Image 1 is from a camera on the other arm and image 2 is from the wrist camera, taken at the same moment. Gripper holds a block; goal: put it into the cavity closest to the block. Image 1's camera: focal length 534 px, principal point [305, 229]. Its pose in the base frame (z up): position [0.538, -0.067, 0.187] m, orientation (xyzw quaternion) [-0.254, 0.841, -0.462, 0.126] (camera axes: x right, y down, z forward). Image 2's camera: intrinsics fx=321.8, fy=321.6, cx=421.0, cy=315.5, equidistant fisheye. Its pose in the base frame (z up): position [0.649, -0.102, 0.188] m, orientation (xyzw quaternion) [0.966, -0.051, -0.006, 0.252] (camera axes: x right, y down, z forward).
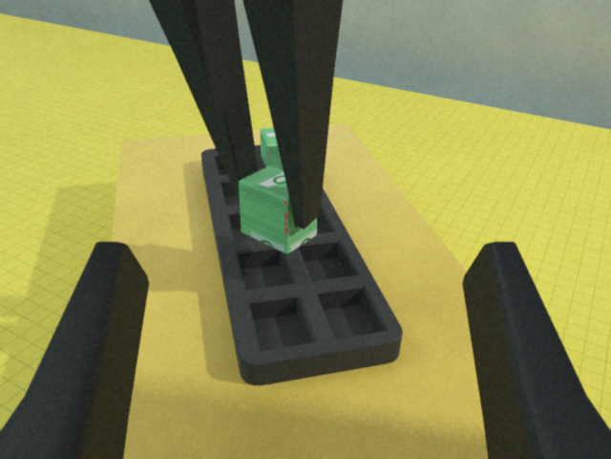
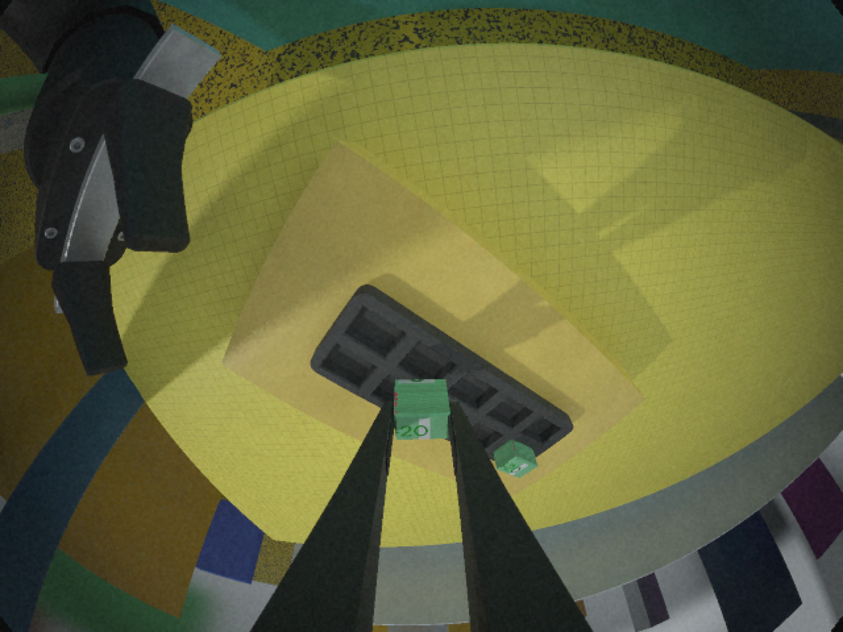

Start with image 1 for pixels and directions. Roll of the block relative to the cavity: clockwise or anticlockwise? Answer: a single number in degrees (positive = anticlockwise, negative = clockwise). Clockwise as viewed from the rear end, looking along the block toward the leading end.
38

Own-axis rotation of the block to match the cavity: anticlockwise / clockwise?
Clockwise

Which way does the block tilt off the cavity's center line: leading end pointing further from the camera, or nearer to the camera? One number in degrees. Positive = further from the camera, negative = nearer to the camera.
-1

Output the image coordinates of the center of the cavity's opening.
[264, 266]

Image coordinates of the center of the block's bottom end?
[278, 235]

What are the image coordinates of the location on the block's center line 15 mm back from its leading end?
[278, 201]

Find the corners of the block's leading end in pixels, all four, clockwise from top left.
[244, 234], [271, 218], [313, 237], [287, 254]

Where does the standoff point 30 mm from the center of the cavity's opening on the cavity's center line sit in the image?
[262, 201]

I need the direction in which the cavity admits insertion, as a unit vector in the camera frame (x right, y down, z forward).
[-0.02, 0.84, 0.54]

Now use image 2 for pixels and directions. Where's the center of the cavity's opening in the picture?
[427, 366]

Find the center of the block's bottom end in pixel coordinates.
[420, 391]

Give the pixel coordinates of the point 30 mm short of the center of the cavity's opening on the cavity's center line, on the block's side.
[429, 407]

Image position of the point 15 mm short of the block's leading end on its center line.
[421, 413]

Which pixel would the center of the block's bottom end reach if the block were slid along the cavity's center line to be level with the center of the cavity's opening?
[420, 373]

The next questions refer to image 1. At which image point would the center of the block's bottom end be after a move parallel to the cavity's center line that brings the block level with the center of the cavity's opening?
[279, 264]
